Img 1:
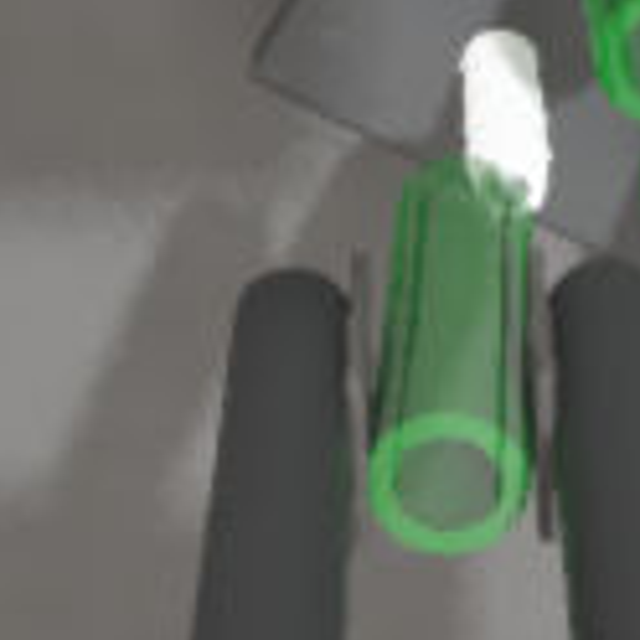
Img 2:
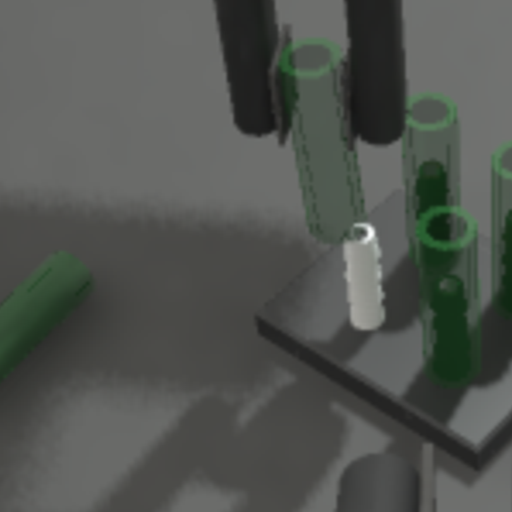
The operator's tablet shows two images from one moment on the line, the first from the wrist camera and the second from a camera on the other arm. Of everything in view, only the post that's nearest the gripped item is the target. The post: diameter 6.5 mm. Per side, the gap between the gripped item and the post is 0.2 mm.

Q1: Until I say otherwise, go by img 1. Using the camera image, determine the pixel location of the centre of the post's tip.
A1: (510, 189)
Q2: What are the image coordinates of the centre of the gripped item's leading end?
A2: (464, 213)
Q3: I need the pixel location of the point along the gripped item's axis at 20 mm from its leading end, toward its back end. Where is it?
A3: (456, 344)
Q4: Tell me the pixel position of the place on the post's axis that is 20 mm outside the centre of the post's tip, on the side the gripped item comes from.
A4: (521, 324)
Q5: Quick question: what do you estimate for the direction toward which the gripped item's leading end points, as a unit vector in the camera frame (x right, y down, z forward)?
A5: [0.00, -0.42, 0.91]
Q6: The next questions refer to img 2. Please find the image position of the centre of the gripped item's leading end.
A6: (337, 225)
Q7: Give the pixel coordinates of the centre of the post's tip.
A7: (359, 233)
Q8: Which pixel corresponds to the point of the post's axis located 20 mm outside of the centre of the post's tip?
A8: (351, 151)
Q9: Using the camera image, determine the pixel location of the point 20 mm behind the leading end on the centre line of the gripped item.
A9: (323, 139)
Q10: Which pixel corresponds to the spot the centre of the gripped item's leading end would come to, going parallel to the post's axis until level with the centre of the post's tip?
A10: (338, 234)
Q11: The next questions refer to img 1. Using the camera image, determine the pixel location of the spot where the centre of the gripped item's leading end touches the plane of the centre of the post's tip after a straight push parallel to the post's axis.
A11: (464, 199)
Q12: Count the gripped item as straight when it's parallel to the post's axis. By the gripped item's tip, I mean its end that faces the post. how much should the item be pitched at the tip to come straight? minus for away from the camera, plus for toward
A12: +2°
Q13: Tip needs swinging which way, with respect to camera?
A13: Toward the camera.
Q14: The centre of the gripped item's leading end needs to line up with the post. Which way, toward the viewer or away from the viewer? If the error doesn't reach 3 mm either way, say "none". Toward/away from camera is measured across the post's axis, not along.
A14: none
